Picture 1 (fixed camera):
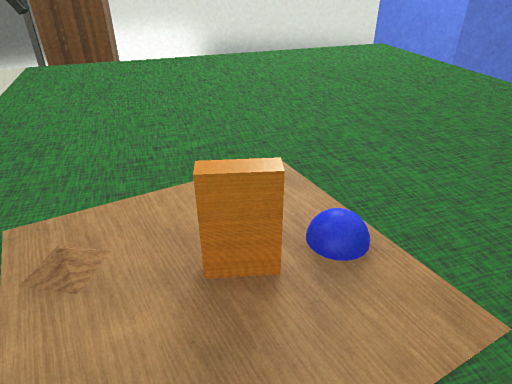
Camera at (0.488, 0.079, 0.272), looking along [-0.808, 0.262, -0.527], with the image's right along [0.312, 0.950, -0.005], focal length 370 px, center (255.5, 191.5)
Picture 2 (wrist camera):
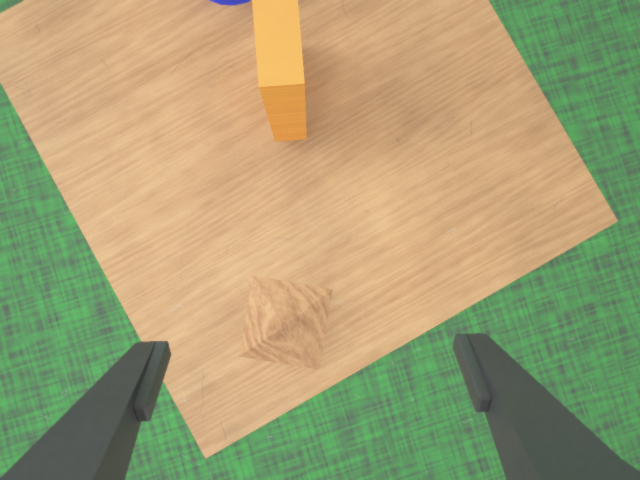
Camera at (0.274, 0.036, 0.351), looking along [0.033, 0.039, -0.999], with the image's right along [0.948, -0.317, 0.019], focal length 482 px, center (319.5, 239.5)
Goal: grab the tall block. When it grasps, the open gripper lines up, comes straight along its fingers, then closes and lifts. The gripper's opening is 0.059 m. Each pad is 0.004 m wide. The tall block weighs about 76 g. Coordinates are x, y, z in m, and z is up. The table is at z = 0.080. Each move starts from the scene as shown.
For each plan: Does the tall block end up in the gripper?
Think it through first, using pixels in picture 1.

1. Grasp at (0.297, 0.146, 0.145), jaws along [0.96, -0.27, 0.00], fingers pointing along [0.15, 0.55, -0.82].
Open fingertips: (260, 171) and (266, 219)
Their height above the table: 0.065 m
Way in: clear.
The fingers overlap it by 0.026 m from their tips.
Width at the pads: 0.017 m
Once gripped, the pads press on it head-on.
Weight: about 76 g
Center of mass: (240, 221)
The pads can hold that.
Answer: Yes

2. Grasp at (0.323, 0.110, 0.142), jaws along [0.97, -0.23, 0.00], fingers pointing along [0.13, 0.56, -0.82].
Open fingertips: (218, 203) and (218, 267)
Their height above the table: 0.062 m
Way in: a finger hits the tall block at (194, 173).
Answer: No
